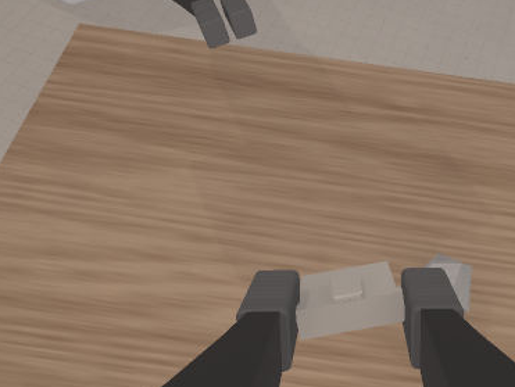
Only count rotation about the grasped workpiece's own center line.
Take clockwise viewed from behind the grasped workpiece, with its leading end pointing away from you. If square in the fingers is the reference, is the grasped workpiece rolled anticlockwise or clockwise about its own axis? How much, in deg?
8 degrees anticlockwise

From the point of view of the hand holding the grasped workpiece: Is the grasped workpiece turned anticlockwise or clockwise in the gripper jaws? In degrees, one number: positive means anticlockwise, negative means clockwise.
+8

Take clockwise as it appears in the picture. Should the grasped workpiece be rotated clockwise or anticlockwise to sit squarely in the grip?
clockwise

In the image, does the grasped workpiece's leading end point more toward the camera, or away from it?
away

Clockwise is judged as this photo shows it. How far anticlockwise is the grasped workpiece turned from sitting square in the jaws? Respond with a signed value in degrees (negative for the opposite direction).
+8
